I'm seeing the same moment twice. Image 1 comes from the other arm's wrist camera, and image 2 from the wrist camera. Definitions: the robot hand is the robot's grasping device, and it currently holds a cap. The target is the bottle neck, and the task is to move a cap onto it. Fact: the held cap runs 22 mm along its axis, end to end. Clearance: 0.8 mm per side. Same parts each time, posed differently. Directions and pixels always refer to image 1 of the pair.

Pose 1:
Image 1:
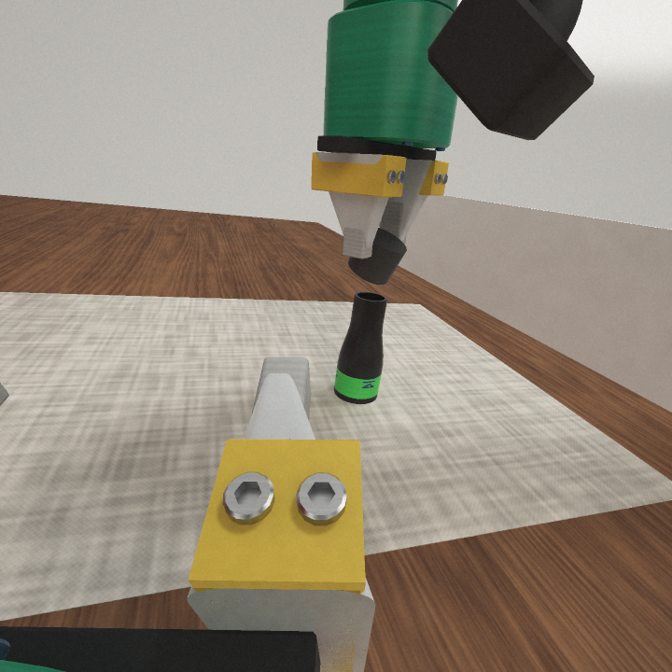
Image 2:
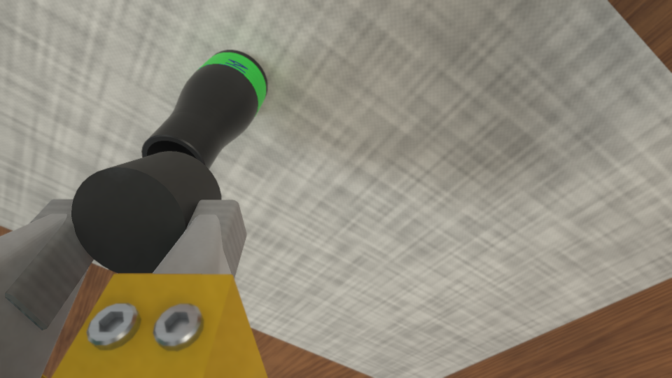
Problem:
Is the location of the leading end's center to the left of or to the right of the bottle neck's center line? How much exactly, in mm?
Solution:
4.2 mm left

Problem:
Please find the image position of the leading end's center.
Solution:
(368, 271)

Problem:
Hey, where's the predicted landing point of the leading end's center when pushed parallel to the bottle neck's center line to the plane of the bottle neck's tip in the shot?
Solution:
(363, 299)

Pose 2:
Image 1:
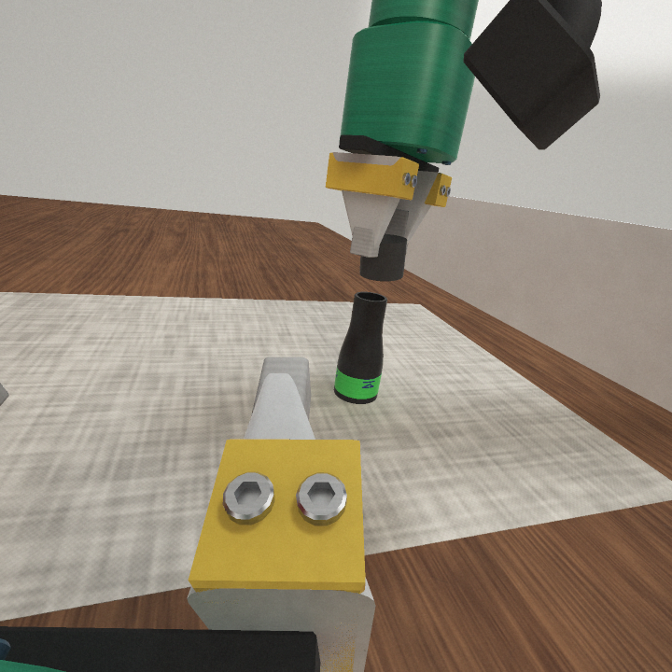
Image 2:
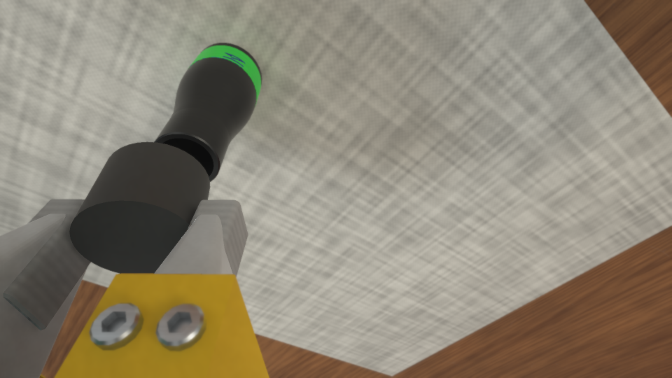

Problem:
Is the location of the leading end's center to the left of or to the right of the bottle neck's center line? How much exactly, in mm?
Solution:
4.0 mm right

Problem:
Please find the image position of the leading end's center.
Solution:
(381, 274)

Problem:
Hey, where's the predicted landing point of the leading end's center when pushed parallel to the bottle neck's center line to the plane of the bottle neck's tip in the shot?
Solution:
(377, 297)

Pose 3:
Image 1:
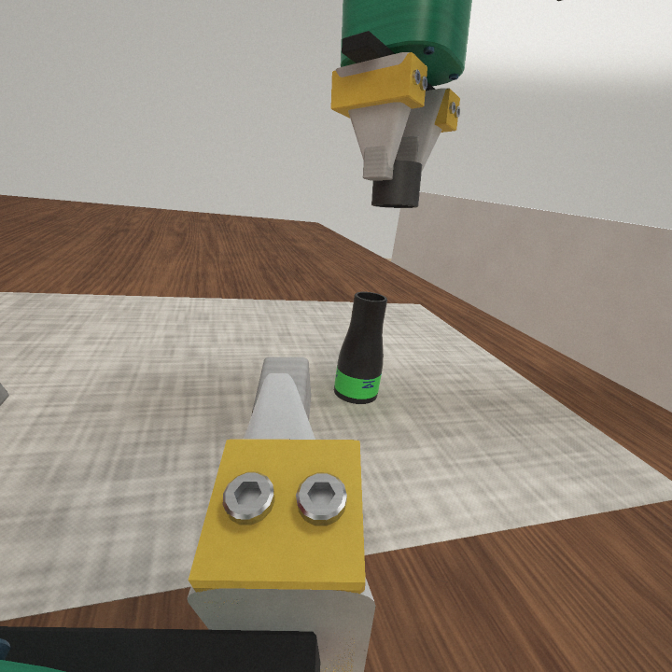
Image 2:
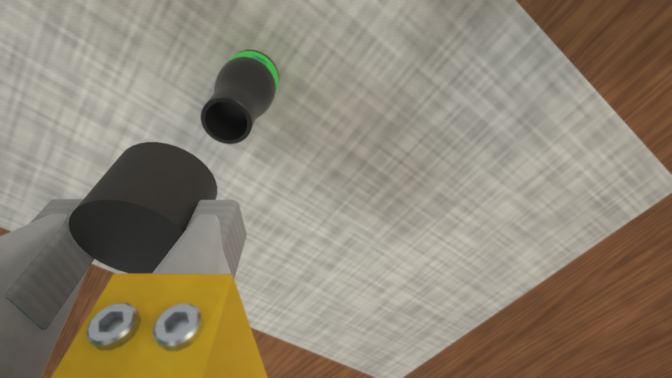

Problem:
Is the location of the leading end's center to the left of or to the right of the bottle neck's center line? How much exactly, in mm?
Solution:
5.0 mm right

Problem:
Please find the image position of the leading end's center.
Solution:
(394, 206)

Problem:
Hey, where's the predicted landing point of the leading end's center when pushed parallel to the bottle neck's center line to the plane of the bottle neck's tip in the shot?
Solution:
(379, 297)

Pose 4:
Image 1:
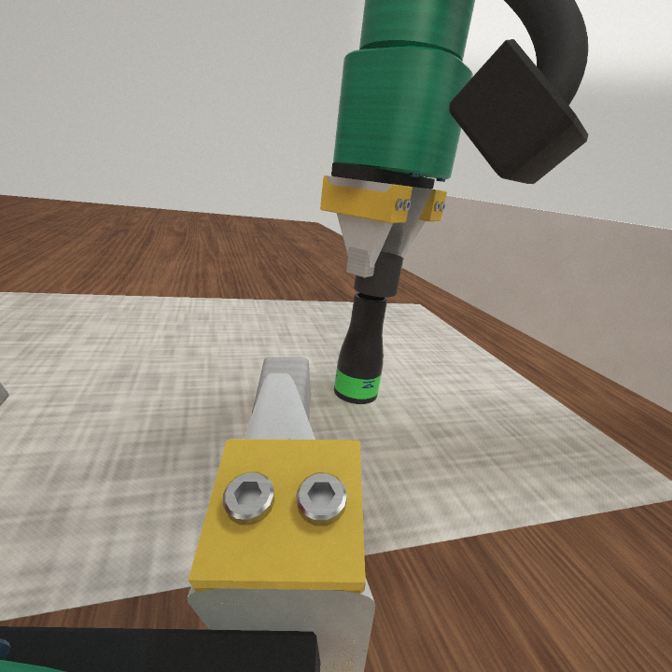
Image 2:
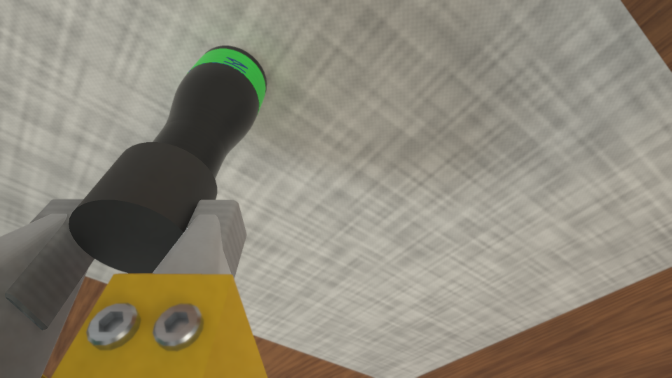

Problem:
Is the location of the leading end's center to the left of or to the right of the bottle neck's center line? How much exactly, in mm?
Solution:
1.9 mm right

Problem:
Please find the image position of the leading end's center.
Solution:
(375, 290)

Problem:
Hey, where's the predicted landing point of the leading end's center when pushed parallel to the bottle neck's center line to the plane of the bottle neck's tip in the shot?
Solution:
(373, 298)
